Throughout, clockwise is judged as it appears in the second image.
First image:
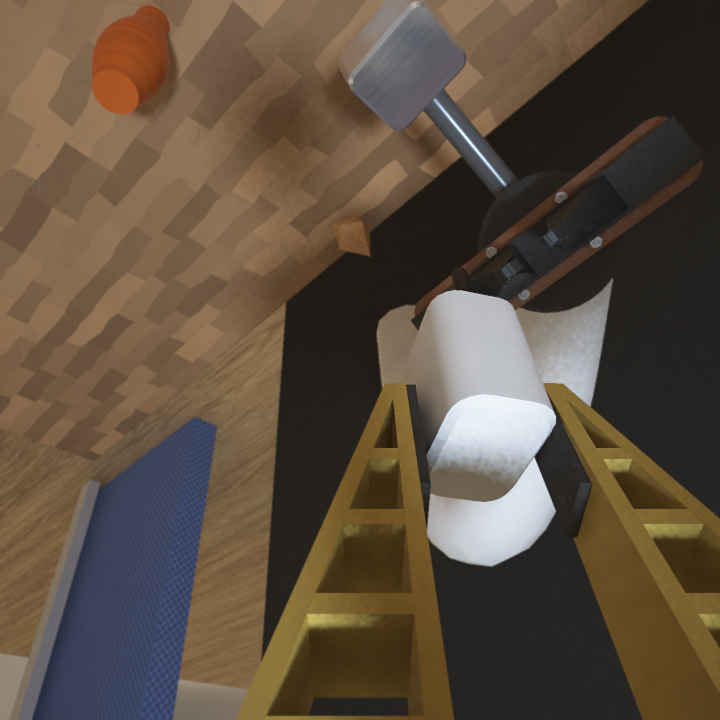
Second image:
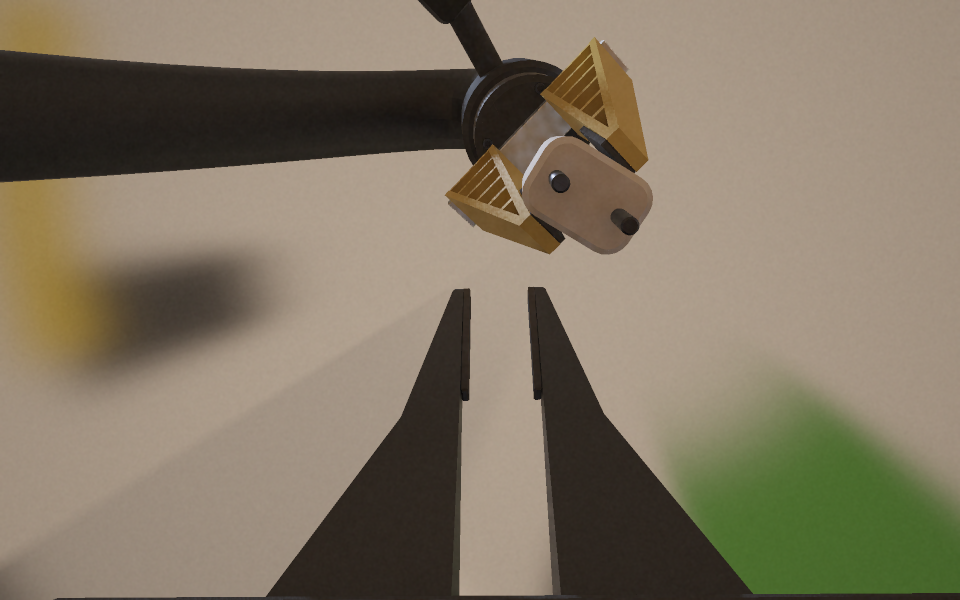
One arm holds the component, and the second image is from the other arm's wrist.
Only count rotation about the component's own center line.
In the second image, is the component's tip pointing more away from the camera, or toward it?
toward
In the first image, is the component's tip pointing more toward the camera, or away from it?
away
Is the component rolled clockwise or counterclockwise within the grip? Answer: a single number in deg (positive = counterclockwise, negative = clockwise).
14
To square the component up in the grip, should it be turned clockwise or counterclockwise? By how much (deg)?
14° clockwise
